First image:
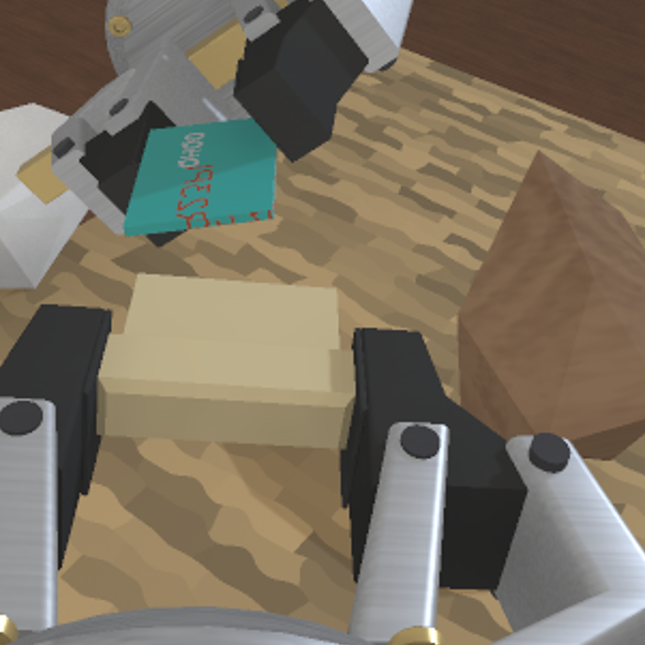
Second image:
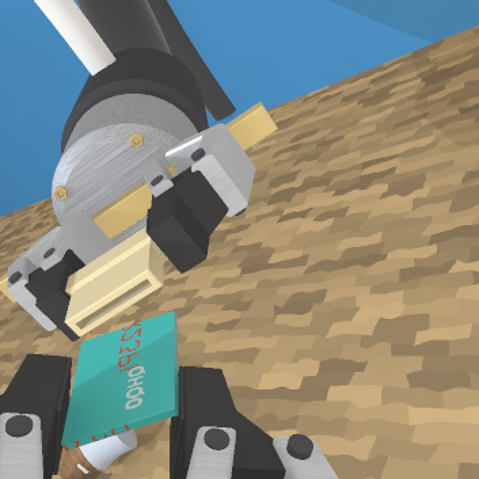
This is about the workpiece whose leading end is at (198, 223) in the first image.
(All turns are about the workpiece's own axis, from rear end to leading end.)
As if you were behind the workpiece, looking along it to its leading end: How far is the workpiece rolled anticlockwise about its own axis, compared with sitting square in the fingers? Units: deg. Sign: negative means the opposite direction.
29
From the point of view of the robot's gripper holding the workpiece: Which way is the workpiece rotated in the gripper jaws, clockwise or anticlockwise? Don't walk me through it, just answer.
anticlockwise
